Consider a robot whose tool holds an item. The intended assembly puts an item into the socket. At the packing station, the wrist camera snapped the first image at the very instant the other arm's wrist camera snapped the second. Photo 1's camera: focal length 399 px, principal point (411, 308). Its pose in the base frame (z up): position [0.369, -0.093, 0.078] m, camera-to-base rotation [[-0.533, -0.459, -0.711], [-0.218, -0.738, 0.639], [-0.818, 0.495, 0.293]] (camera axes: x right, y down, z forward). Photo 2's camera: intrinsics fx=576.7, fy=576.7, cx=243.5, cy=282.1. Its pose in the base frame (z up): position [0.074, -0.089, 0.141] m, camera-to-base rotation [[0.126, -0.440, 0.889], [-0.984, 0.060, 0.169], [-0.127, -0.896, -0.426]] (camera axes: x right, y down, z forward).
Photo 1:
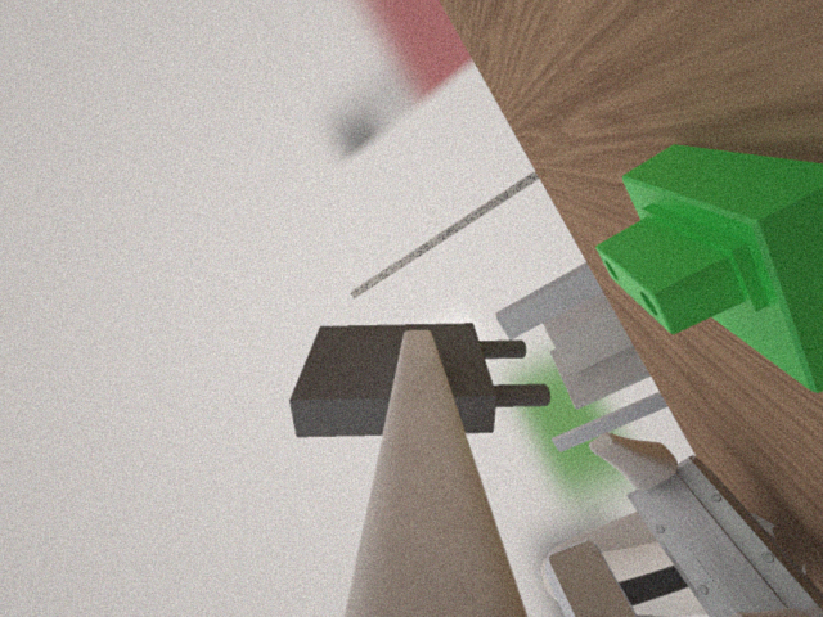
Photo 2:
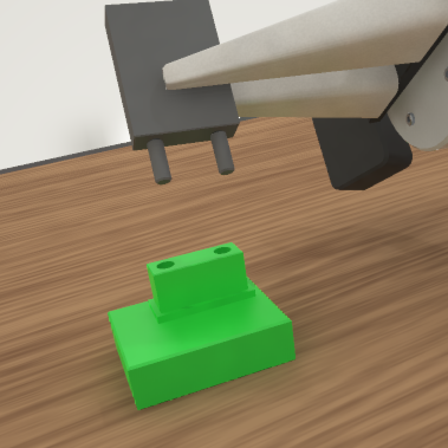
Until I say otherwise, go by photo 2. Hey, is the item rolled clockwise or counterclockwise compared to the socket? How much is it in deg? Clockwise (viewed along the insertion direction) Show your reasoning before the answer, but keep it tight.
Across its tip, its midline runs from (155, 183) to (234, 171)
Matched to the socket, that would run from (156, 183) to (234, 171)
So it's rolled about 1° clockwise
Final answer: 1 degree clockwise
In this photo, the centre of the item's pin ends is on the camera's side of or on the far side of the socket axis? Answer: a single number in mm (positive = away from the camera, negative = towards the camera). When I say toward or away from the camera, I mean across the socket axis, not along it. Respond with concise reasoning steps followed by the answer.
Photo 2: tip at (196, 177), socket at (194, 257)
Photo 1: tip at (535, 369), socket at (628, 285)
Let g be the gap along the axis, d the offset away from photo 2's camera, and s the offset to the right in photo 2
s ≈ 5.5 mm
In photo 2 it looks 26.9 mm out along the axis: 0.93 g + 0.37 d - 0.01 s = 26.9
In photo 1 it looks 8.8 mm across the axis (down is positive): -0.71 d + 0.71 s = 8.8
Solving: g = 31.7 mm, d = -6.9 mm
Final answer: -6.9
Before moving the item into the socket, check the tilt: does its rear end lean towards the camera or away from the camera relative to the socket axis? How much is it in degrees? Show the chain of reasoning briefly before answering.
If it were straight, the item would be seen about 76° from end-on
It's seen about 110° from end-on
Its rear end leans 110 - 76 = 34° away from the camera, so its tip points towards the camera
Final answer: 34 degrees away
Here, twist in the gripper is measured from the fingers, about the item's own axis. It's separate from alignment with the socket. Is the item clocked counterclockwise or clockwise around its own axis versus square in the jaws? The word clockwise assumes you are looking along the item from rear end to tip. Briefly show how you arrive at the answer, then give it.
Across its tip, its midline runs from (155, 183) to (234, 171)
Square in the fingers, that would run from (155, 185) to (235, 169)
So it's rolled about 7° counterclockwise
Final answer: Counterclockwise
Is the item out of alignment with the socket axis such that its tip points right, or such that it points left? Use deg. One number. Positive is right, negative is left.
+3
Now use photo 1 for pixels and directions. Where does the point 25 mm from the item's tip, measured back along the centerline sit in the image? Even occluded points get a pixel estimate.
(446, 371)
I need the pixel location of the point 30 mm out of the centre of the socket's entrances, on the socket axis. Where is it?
(524, 339)
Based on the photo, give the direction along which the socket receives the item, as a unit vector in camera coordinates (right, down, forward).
[0.82, -0.50, -0.29]
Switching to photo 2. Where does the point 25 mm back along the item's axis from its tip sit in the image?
(180, 110)
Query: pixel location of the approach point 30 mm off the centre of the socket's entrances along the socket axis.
(180, 180)
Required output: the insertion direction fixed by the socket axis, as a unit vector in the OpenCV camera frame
[0.13, 0.90, 0.43]
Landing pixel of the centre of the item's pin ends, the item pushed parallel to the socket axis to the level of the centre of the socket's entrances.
(210, 262)
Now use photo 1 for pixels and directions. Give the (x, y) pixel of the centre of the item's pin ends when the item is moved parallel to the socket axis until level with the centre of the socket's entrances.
(646, 314)
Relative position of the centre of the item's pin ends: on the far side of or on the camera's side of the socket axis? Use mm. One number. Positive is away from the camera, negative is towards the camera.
+1.3
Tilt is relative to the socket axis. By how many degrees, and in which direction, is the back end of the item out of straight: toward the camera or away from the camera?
24°, toward the camera
